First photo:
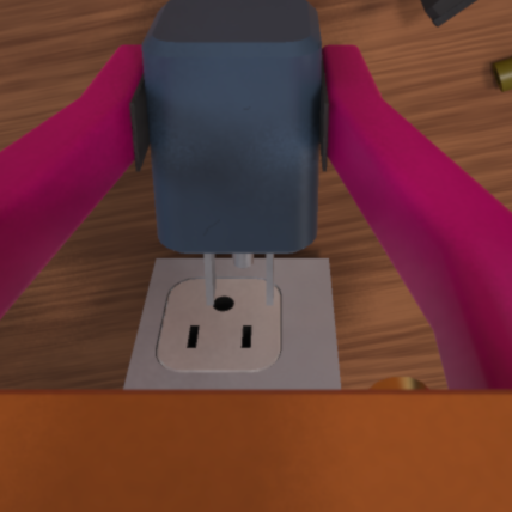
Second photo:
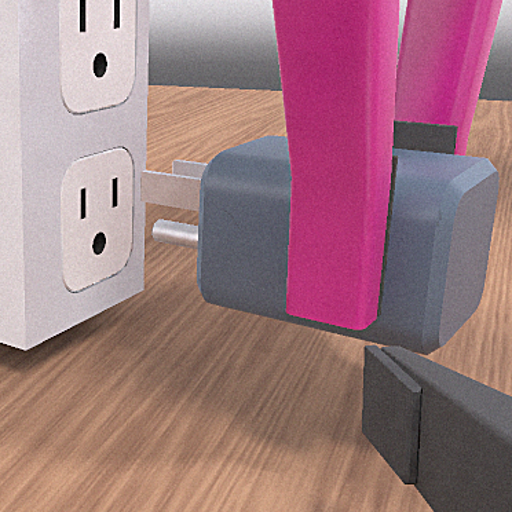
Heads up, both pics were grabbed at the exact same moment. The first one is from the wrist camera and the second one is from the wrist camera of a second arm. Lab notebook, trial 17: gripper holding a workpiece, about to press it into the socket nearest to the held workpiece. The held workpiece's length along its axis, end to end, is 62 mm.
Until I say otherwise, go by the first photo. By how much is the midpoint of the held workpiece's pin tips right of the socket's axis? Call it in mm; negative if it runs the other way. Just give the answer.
+5

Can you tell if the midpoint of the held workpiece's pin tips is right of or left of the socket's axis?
Right

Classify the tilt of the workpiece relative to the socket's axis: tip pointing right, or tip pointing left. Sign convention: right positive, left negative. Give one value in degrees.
0

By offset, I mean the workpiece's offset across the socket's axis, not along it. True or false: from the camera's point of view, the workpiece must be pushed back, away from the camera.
True

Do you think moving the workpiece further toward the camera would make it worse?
Yes
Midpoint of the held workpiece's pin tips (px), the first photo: (242, 280)
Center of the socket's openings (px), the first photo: (221, 320)
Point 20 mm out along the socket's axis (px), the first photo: (218, 254)
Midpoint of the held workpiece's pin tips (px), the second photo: (157, 203)
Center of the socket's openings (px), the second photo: (99, 219)
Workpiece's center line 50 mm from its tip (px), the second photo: (397, 244)
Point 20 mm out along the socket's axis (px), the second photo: (174, 233)
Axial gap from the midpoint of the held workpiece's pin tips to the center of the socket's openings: 19 mm
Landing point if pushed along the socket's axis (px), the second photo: (84, 191)
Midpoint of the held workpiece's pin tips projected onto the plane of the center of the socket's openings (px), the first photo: (243, 345)
